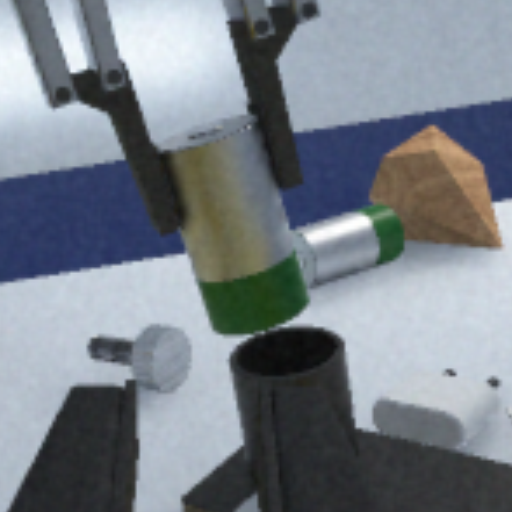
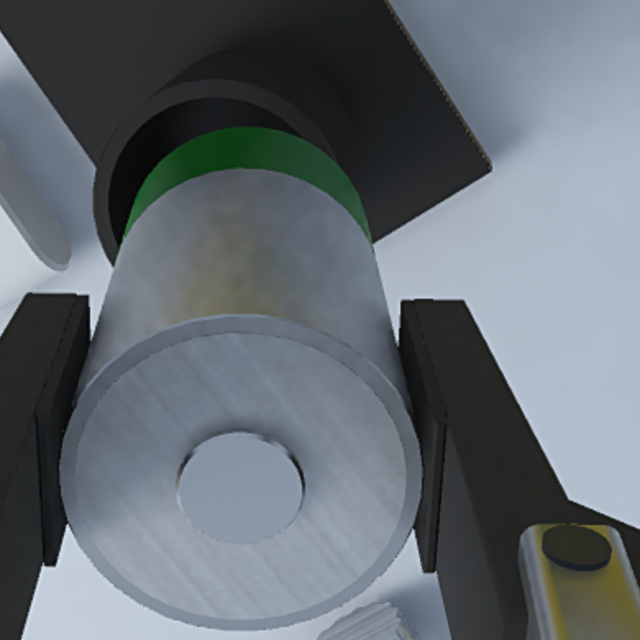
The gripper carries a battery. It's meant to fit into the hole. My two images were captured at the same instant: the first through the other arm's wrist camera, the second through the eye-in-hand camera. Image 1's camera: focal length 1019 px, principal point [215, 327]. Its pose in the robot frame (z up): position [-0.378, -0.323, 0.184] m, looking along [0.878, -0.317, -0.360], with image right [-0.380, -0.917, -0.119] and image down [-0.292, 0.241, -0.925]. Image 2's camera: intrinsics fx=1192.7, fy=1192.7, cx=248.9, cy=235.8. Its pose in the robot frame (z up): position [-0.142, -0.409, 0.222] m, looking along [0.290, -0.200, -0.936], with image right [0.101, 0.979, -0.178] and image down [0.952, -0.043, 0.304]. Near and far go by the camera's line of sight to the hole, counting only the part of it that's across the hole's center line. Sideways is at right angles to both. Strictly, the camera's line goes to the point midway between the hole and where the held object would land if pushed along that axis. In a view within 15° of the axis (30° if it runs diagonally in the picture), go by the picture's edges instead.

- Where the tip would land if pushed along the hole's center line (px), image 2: [259, 214]
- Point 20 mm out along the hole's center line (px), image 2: [197, 243]
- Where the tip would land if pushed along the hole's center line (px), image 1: [267, 355]
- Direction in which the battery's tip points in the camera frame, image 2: [0.01, -0.35, 0.94]
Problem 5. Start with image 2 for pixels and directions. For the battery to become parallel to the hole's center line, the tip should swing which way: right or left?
Right
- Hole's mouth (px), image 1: [286, 351]
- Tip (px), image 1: [260, 313]
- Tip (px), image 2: [247, 241]
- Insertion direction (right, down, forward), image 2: [0.11, -0.26, 0.96]
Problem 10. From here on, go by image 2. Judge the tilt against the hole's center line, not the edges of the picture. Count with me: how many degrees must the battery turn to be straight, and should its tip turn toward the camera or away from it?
2 degrees, away from the camera.
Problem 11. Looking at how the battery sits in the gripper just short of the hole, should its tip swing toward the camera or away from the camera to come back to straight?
Its tip should swing 2° away from the camera.
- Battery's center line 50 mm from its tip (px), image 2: [242, 422]
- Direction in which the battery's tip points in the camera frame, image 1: [0.29, 0.89, 0.35]
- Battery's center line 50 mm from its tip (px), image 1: [215, 167]
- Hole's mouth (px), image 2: [217, 208]
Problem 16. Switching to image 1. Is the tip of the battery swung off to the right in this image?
Yes.
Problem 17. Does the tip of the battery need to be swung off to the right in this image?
No.
